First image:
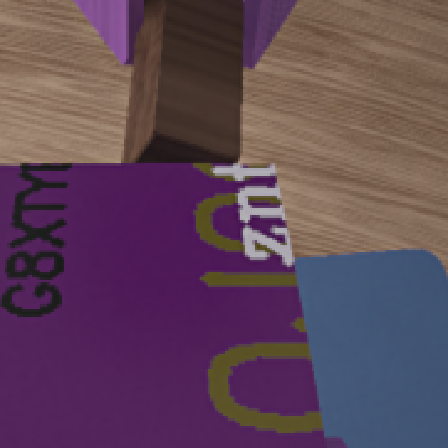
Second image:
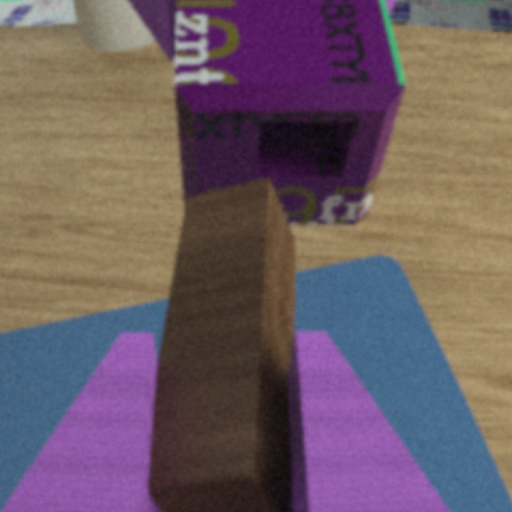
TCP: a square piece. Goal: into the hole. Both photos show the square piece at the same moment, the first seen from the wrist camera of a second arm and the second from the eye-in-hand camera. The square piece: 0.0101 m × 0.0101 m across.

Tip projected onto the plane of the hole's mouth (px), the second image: [239, 152]
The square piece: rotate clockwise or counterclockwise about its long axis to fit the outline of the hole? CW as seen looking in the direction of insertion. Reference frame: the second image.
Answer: Clockwise
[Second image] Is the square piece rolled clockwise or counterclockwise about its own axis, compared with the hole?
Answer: Counterclockwise
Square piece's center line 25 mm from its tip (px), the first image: [189, 11]
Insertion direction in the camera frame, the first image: [0.00, 0.79, -0.61]
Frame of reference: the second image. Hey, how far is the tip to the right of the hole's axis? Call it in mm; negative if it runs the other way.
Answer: -8.2
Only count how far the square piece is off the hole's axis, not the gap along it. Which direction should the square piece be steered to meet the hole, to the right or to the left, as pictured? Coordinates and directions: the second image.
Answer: It should be steered to the right.
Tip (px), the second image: [242, 218]
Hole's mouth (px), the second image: [304, 150]
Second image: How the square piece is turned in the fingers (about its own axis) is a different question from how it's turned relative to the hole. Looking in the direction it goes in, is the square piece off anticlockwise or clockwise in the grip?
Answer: anticlockwise
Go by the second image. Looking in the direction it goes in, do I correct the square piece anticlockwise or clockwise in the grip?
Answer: clockwise
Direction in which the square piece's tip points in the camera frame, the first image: [-0.09, 0.93, -0.35]
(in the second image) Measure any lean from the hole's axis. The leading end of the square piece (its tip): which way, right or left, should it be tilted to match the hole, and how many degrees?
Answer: Left, 3.6°
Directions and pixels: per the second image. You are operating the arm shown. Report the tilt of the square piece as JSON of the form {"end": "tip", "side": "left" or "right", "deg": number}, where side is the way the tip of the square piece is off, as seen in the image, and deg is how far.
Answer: {"end": "tip", "side": "right", "deg": 3.6}
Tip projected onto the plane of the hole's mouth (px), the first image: [183, 231]
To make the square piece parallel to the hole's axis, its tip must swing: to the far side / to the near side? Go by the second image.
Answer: Near side
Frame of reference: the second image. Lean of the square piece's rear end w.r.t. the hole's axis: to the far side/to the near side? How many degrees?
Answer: Near side, 17.8°
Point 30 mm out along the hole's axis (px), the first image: [106, 72]
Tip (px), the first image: [178, 170]
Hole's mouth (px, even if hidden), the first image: [102, 228]
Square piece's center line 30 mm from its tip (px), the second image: [223, 429]
